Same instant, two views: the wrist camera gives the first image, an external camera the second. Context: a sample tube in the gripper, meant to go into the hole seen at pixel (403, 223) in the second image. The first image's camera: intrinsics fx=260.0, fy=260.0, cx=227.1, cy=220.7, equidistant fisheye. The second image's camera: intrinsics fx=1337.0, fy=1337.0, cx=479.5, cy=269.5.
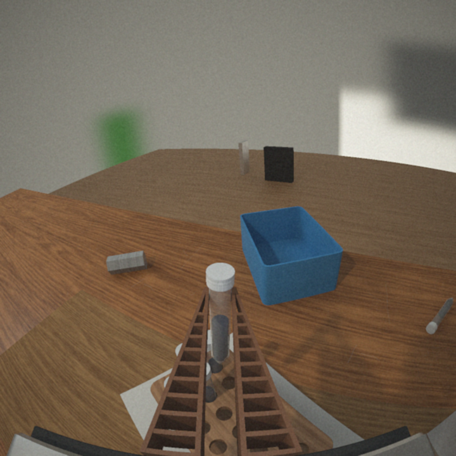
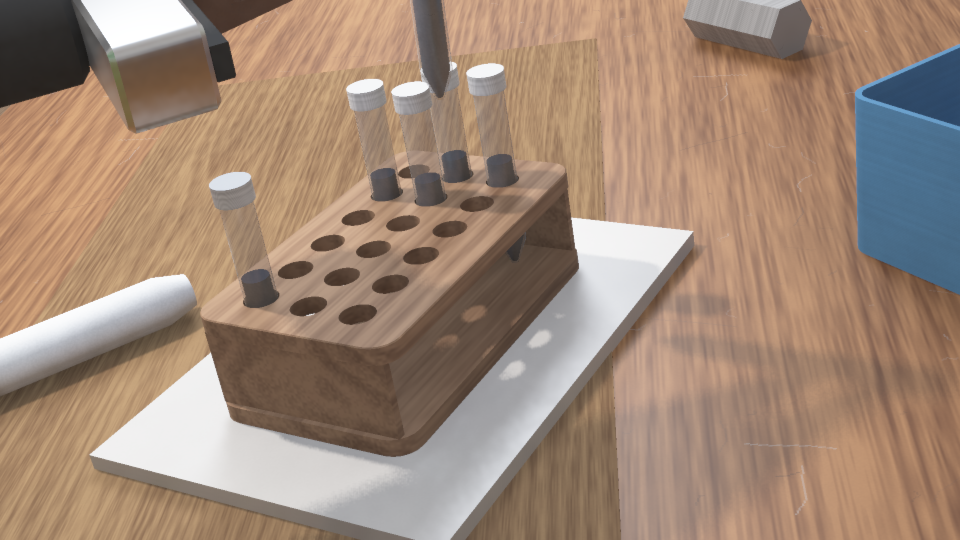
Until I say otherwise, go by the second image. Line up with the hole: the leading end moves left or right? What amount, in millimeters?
21.8 mm left
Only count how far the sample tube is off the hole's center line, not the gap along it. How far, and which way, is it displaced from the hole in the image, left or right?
21.8 mm right
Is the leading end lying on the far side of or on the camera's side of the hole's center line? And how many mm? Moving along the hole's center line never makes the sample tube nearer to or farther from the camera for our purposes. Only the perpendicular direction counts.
5.5 mm to the far side
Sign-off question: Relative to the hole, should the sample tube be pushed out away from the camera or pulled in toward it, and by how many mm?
In toward the camera, 5.5 mm
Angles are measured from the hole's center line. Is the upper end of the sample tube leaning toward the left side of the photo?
No
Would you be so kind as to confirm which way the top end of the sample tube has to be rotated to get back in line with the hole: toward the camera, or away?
Away
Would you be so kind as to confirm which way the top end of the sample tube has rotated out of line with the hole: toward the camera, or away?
Toward
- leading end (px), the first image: (220, 362)
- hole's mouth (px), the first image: (224, 413)
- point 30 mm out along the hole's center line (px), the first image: (219, 398)
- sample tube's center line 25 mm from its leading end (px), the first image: (220, 341)
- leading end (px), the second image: (440, 98)
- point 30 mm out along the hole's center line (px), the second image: (388, 149)
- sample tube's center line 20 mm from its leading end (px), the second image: (433, 47)
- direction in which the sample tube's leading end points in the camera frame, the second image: [0.11, 0.82, 0.56]
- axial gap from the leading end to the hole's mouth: 43.6 mm
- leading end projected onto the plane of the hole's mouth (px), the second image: (459, 206)
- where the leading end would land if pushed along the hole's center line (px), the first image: (226, 389)
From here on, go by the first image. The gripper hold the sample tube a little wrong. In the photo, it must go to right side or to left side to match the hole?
Left side
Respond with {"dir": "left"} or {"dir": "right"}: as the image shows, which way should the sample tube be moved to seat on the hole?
{"dir": "left"}
